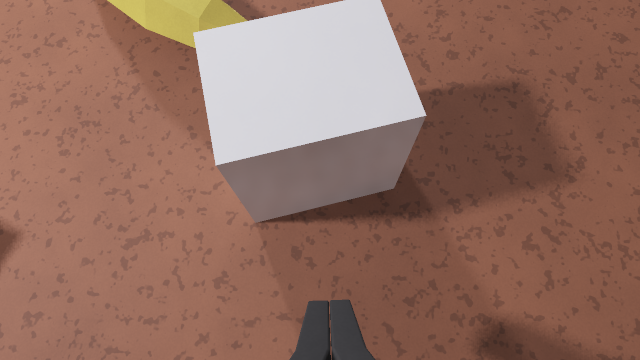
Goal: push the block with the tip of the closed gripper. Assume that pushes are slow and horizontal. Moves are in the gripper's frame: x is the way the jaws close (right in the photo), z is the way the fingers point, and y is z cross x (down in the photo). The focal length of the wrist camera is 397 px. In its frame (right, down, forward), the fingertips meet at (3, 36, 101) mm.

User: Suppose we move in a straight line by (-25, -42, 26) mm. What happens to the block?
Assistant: It slides, and turns clockwise by about 15° (seen from above).

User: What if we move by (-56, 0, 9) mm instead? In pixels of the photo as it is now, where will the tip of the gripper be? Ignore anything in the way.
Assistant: (129, 310)
